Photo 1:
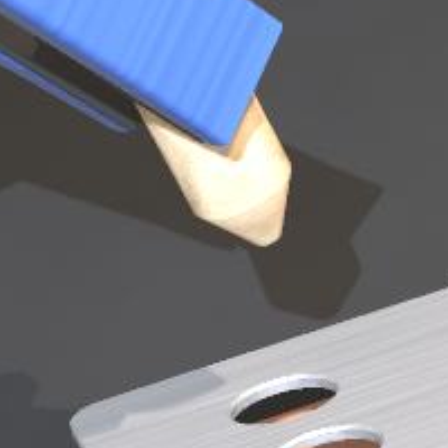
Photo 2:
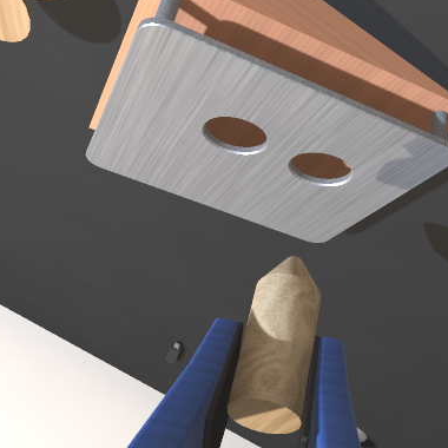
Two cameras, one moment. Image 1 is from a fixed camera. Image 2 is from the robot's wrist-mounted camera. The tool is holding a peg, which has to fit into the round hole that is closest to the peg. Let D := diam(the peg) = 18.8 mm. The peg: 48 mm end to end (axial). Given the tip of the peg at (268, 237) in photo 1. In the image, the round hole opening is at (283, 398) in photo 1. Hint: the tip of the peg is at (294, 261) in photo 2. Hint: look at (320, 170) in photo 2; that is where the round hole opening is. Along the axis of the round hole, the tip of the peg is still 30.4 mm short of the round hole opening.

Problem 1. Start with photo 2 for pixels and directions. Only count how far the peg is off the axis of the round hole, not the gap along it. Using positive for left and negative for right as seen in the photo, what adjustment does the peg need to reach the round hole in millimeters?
-3 mm
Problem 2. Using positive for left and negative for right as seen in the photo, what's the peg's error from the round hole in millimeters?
+3 mm
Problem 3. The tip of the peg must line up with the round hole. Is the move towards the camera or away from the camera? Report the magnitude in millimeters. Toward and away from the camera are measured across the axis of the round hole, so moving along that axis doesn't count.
towards, 4 mm
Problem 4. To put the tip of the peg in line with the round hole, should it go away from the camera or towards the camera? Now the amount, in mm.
towards, 4 mm
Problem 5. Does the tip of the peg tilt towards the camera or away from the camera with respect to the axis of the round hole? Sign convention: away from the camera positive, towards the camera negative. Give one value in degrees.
+14.6
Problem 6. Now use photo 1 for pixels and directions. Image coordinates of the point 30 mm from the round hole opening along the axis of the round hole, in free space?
(242, 245)
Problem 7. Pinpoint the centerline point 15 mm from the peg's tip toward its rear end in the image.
(232, 169)
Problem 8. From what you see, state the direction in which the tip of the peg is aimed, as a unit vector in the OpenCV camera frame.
[0.34, 0.81, 0.49]
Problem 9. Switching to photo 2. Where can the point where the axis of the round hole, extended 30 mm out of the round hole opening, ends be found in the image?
(306, 257)
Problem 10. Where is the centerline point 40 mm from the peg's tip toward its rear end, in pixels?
(269, 386)
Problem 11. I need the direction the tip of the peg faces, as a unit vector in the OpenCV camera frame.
[0.19, -0.70, 0.69]
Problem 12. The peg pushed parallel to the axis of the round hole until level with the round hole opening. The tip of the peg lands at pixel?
(309, 173)
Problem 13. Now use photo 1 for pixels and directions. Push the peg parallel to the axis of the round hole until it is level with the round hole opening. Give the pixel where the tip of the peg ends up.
(309, 393)
